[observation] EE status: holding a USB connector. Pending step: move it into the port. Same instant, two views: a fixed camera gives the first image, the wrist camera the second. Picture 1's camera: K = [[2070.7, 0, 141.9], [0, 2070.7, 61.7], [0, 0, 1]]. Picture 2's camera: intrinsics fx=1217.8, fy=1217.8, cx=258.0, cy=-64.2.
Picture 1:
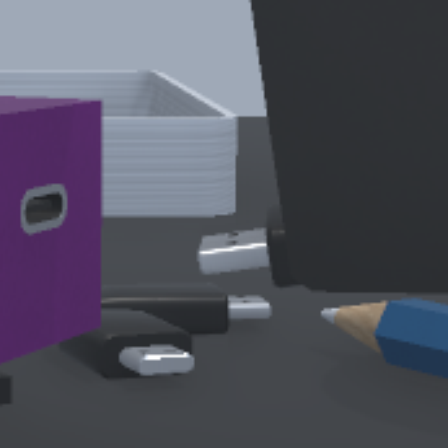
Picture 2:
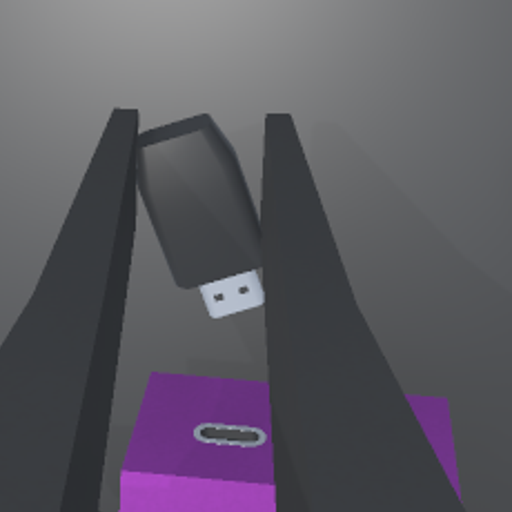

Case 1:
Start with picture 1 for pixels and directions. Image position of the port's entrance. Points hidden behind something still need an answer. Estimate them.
(44, 208)
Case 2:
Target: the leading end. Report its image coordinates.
(201, 255)
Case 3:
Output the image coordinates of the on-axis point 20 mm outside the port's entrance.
(222, 220)
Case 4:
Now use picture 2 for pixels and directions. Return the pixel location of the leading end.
(238, 307)
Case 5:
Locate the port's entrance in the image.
(229, 434)
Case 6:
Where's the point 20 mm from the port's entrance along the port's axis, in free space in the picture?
(236, 305)
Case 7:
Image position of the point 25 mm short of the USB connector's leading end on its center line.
(183, 158)
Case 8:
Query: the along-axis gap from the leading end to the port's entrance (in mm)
17.7 mm
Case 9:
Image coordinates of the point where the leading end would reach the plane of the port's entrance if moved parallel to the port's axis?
(232, 419)
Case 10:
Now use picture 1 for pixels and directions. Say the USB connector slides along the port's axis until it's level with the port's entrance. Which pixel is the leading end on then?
(43, 244)
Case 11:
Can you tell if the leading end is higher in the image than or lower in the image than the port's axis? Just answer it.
lower
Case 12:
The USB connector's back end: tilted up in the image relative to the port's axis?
yes
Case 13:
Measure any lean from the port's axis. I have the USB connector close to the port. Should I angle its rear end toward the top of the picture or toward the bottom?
Bottom
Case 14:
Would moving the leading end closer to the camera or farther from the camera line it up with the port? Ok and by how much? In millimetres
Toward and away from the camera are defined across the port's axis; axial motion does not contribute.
closer, 0.6 mm
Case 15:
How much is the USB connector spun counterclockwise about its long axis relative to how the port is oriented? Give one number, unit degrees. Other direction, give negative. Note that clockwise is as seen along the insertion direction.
+6
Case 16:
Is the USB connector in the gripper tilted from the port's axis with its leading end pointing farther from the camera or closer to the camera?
closer
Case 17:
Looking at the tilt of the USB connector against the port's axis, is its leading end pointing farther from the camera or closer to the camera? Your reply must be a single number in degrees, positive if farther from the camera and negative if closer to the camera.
-18
